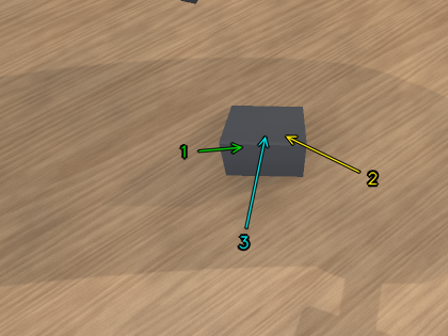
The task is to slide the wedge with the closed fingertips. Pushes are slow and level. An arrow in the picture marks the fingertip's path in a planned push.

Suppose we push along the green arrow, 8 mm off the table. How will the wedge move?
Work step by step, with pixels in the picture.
The push goes from [199, 151] to [241, 147].
In the picture, it goes mostly right.
The center of mass is at [265, 140].
The push's line passes through the center of mass.
Pushing right, through the center of mass, slides it with almost no turn.
Answer: It slides along with almost no turn.
